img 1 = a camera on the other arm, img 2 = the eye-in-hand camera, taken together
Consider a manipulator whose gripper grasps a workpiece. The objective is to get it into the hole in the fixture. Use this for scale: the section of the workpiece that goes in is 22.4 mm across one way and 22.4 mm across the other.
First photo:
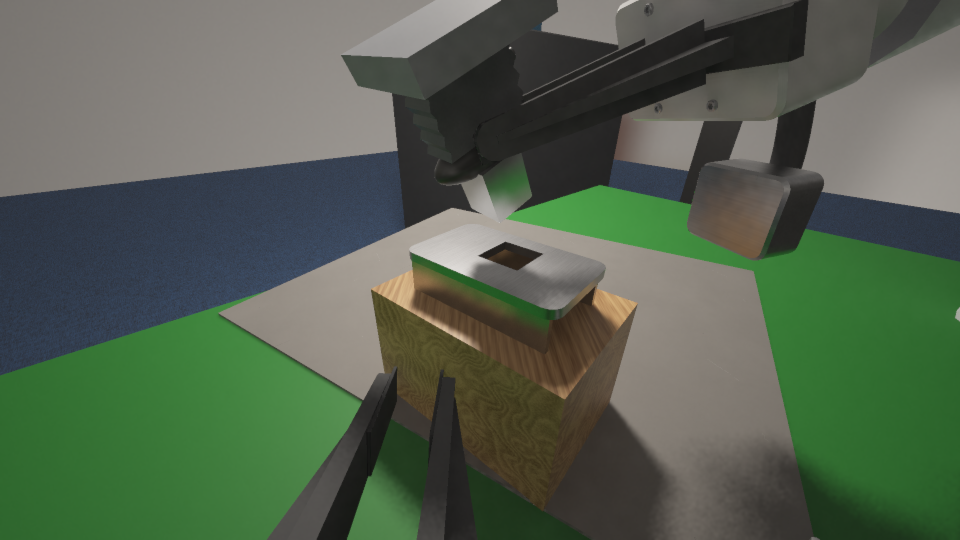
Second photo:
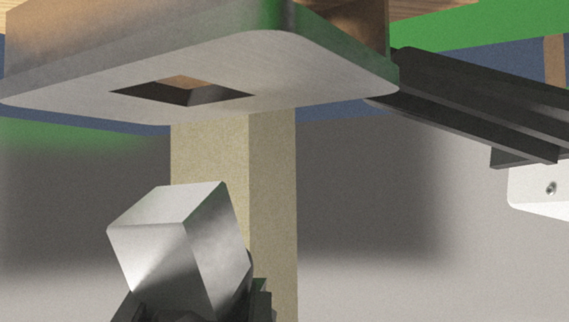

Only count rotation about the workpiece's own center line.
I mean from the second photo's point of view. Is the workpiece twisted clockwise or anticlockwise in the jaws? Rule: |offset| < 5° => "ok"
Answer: Clockwise
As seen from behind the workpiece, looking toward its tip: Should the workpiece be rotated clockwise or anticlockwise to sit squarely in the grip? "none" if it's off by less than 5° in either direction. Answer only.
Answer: Clockwise
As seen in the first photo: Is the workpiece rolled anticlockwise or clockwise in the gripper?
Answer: Anticlockwise
